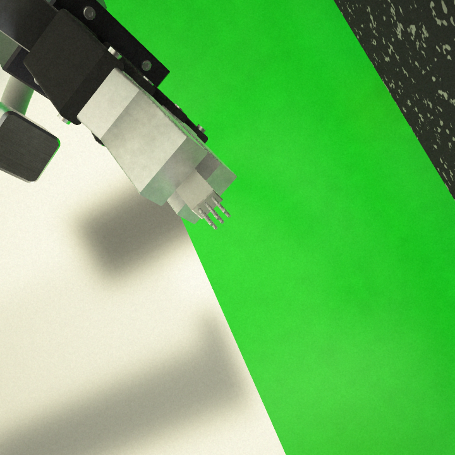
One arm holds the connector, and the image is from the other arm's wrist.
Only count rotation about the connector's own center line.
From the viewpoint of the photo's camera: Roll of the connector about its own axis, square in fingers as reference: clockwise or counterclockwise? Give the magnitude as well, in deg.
Clockwise, 7°
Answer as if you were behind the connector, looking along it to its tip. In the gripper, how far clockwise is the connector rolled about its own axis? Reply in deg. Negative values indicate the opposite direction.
-7
